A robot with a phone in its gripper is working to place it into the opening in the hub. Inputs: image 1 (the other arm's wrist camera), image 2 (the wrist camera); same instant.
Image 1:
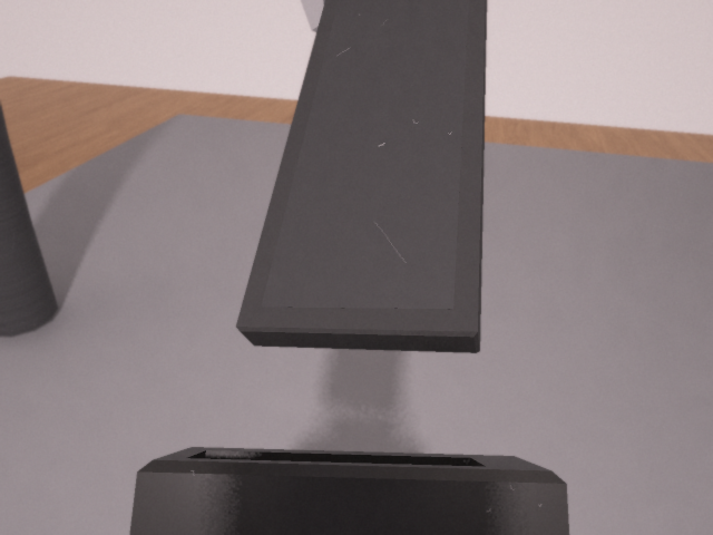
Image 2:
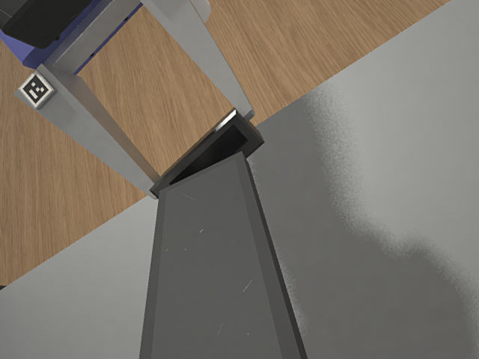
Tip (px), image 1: [354, 341]
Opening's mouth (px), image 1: [337, 458]
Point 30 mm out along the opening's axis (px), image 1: [343, 291]
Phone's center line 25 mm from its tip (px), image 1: [370, 233]
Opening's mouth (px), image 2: [207, 162]
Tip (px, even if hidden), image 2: [204, 176]
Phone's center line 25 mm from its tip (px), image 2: [206, 205]
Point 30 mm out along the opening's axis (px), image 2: [202, 175]
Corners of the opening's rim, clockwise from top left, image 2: [168, 183], [233, 124], [248, 140], [183, 198]
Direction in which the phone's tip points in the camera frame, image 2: [-0.13, -0.52, 0.84]
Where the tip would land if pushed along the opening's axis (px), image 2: [207, 167]
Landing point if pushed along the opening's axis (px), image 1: [350, 456]

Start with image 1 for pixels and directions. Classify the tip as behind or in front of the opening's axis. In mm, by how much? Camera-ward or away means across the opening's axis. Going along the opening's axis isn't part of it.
2.0 mm behind

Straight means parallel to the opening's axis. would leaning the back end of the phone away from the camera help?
no

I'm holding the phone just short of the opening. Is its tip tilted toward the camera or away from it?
Toward the camera.

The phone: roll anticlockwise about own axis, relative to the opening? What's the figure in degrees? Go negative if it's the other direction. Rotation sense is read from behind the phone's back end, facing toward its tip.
-16

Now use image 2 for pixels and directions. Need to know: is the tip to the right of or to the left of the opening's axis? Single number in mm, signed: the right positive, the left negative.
-0.3
